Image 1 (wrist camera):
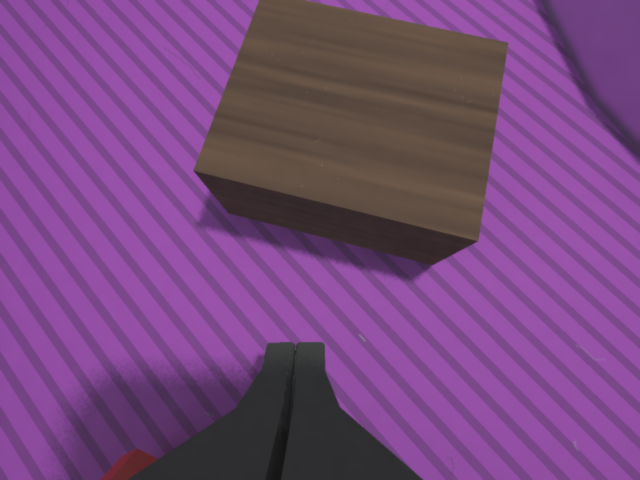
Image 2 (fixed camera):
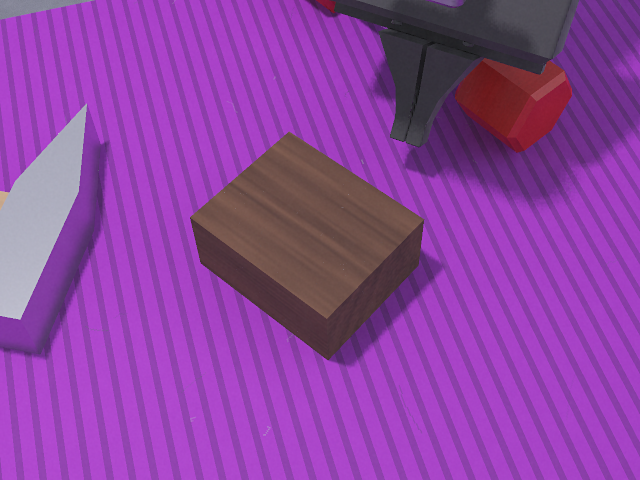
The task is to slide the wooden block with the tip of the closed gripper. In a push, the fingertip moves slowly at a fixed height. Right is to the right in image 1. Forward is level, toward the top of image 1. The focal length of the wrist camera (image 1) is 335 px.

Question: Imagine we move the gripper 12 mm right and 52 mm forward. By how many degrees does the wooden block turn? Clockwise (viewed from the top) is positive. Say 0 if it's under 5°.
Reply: 0
